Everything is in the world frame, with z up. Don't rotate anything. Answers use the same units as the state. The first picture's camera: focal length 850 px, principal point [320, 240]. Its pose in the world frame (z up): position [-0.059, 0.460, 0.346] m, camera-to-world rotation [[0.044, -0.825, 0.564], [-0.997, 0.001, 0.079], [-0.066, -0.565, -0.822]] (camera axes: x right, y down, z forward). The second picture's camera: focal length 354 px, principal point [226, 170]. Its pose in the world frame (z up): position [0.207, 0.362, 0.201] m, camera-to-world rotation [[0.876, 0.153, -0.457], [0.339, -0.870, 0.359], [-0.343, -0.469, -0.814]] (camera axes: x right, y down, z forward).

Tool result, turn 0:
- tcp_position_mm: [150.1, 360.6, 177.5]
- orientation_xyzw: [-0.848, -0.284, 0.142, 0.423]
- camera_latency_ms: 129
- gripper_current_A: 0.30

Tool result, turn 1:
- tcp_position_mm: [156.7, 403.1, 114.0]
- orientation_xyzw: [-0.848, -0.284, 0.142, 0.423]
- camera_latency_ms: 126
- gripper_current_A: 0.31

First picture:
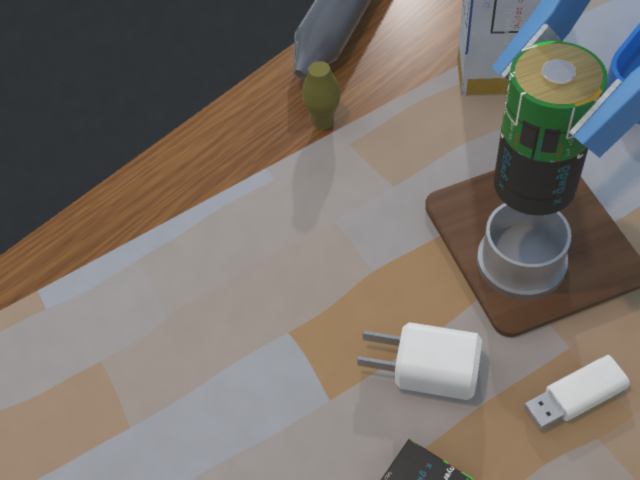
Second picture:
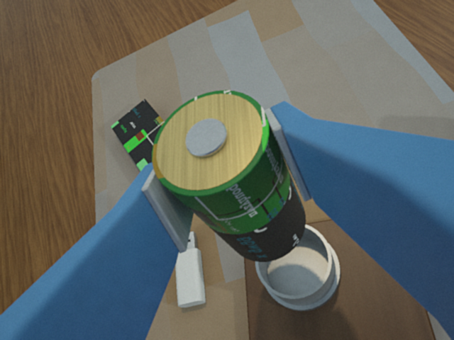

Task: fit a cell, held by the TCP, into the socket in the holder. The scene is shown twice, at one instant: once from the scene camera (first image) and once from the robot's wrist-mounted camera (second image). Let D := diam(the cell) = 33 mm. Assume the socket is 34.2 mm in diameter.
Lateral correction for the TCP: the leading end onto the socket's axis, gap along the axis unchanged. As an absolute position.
[161.0, 399.8, 114.0]
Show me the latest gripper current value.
0.31 A
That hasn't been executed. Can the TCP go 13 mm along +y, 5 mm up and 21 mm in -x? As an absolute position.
[135.7, 416.1, 119.0]
